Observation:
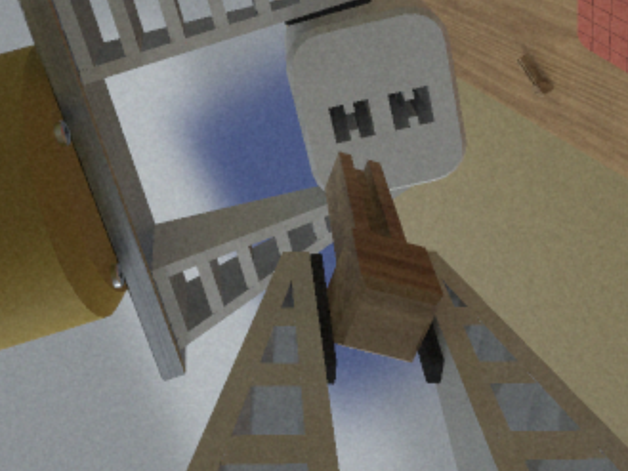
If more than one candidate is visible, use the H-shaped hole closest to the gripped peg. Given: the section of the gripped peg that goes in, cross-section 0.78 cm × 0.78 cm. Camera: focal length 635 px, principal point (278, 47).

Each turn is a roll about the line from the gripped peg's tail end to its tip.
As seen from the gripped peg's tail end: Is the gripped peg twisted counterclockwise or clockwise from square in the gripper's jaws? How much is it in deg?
16° clockwise

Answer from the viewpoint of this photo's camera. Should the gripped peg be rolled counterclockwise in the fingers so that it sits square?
Yes

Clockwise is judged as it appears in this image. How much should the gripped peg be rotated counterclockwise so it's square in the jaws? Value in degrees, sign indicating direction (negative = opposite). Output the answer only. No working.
16

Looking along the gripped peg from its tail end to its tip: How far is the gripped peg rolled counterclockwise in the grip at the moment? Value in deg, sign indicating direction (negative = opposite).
-16
